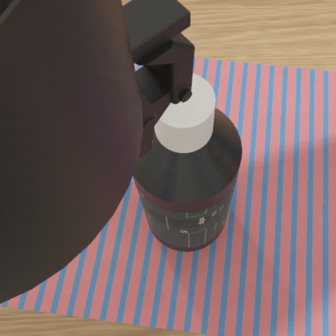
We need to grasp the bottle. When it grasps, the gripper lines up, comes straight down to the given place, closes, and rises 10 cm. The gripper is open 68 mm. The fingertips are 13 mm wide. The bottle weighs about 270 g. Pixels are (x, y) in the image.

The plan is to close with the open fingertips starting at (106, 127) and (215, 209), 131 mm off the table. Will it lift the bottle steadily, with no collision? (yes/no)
no
